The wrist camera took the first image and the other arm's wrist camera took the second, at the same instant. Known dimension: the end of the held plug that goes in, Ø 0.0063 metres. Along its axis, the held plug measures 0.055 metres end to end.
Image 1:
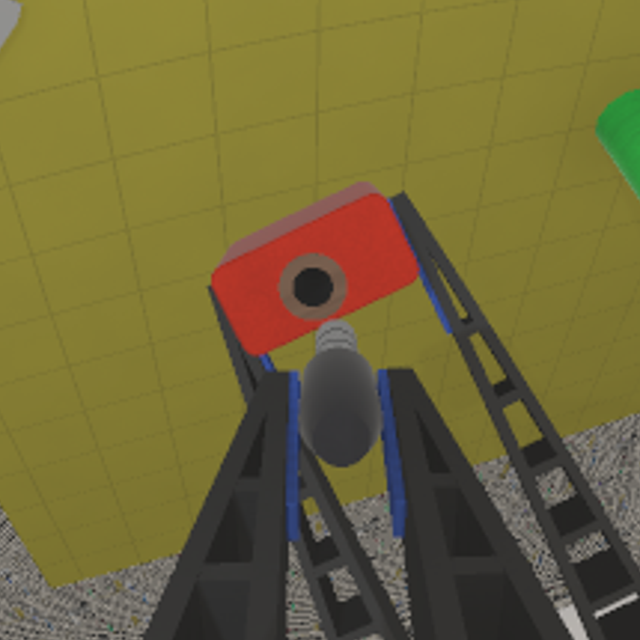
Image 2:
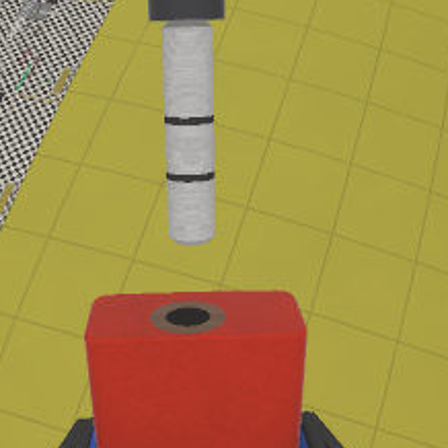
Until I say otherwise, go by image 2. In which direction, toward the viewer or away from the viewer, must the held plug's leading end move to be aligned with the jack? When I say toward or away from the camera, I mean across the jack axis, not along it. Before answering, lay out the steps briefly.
Tip at (192, 240), jack at (187, 316)
Gap along the axis ≈ 14.7 mm
Pushed straight in, it lands at (193, 336)
Its miss has a component of 19.5 px toward the viewer
Scale that way ≈ 2.89 px/mm
Offset = 19.5 / 2.89 = 6.7 mm
=> away
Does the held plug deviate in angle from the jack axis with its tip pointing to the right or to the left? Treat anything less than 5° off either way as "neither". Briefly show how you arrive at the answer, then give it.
Tip at (192, 240)
30 mm back along its center line: (187, 20)
If it were straight, that would be at (187, 20)
The difference has a component of 0.6 px to the left
At about 8.09 px/mm, that's 0.6 / 8.09 = 0.1 mm
Its rear end leans asin(0.1 / 30) = 0° that way
=> neither
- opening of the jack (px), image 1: (312, 287)
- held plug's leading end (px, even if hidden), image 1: (335, 338)
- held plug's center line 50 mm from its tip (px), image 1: (340, 426)
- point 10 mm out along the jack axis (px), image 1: (312, 297)
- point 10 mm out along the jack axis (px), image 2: (186, 256)
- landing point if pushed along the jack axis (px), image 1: (334, 319)
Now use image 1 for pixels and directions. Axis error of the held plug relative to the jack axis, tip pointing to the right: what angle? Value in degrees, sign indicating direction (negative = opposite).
1
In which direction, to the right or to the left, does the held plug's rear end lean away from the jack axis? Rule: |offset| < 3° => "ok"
ok
